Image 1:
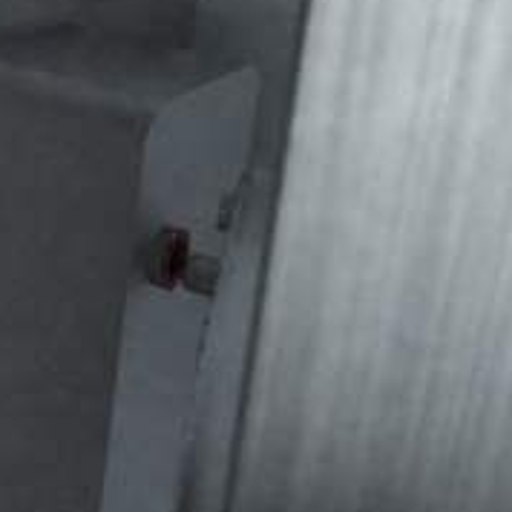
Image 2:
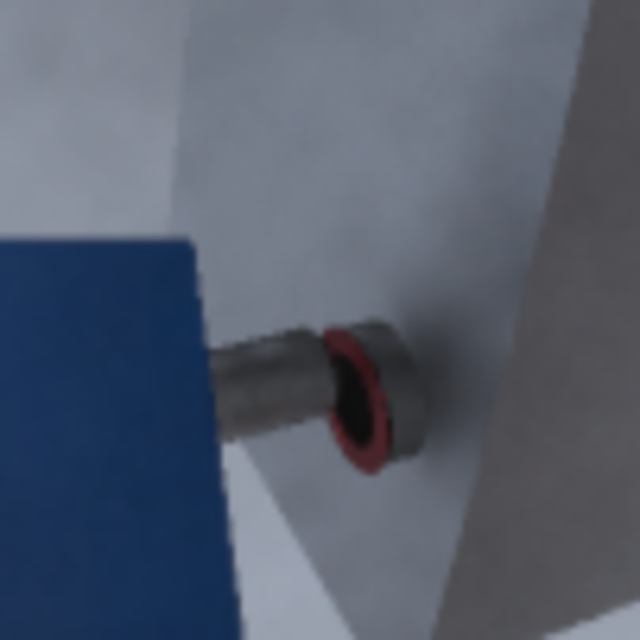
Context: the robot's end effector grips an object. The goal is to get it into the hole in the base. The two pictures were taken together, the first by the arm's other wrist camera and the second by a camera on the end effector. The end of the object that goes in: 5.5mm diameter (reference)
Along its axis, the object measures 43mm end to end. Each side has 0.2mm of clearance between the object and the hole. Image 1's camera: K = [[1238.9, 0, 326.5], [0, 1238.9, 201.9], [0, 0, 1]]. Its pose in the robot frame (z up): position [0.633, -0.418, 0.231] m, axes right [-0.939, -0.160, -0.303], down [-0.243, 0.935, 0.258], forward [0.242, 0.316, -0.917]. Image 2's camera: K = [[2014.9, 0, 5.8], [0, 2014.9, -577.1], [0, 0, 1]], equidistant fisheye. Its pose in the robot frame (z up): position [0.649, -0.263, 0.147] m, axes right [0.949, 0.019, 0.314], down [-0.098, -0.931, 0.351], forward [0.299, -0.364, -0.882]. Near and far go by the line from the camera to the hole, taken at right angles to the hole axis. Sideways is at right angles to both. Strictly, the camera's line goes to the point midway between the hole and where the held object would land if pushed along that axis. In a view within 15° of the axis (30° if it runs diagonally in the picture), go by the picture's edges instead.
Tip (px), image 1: (186, 269)
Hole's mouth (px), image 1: (176, 259)
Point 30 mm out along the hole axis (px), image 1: (378, 316)
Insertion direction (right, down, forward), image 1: [-0.94, -0.24, 0.24]
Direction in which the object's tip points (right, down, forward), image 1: [-0.93, -0.27, 0.24]
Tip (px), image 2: (325, 368)
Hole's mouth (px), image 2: (351, 400)
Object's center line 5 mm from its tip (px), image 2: (246, 389)
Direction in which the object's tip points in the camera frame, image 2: [0.95, -0.08, 0.31]
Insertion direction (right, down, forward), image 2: [0.95, -0.10, 0.30]
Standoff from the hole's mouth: 1 mm
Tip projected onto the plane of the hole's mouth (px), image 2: (343, 363)
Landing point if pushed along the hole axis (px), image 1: (179, 267)
